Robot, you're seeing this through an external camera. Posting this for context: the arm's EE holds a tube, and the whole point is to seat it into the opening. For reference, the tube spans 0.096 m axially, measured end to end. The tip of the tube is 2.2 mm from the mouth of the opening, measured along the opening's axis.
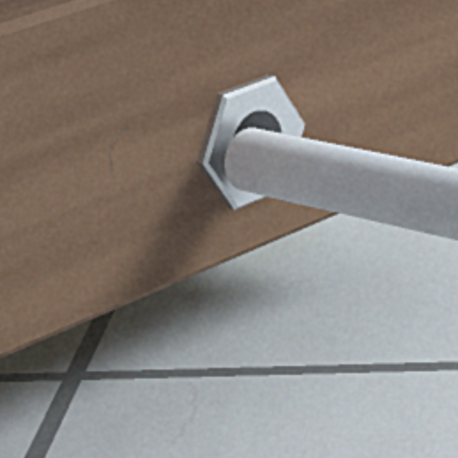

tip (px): (248, 159)
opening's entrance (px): (257, 144)
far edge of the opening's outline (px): (280, 150)
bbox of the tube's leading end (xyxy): [224, 128, 272, 190]
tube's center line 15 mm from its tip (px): (344, 180)
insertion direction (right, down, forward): [-0.68, -0.27, 0.69]
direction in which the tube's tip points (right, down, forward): [-0.66, -0.22, 0.72]
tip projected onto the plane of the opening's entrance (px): (235, 155)
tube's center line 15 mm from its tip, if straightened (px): (346, 187)
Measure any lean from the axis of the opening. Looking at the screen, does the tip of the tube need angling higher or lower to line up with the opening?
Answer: Higher
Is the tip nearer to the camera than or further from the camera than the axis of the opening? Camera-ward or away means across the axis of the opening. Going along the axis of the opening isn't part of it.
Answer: nearer
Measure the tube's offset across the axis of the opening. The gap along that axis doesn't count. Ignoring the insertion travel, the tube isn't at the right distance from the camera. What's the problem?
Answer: It's too close to the camera.
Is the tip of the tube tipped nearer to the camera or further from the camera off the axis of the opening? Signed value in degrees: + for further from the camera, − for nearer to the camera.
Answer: 2
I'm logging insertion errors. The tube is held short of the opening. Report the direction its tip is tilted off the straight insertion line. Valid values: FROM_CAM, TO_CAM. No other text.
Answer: FROM_CAM
